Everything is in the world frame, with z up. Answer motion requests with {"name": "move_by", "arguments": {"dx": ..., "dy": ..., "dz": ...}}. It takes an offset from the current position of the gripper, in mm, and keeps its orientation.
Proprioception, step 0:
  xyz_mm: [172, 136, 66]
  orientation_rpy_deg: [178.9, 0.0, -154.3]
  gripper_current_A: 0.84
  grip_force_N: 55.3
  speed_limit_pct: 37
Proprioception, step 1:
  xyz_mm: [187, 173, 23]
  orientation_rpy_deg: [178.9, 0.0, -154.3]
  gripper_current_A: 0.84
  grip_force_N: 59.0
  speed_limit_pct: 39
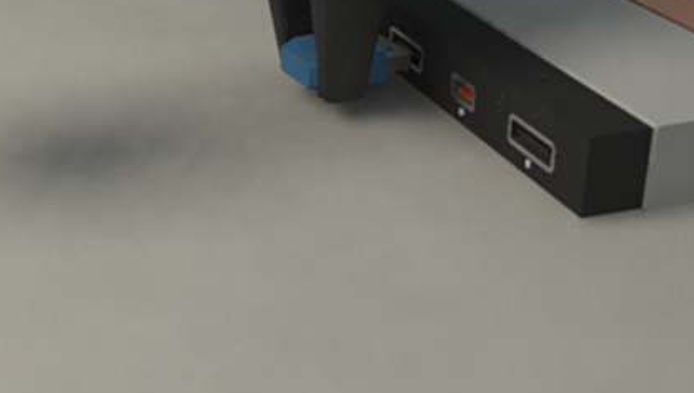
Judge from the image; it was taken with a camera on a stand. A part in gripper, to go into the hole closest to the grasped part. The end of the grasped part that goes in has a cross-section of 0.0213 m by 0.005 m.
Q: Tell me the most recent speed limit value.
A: 39%

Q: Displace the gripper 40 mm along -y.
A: {"name": "move_by", "arguments": {"dx": 0, "dy": -40, "dz": 0}}

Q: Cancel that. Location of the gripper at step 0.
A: [172, 136, 66]
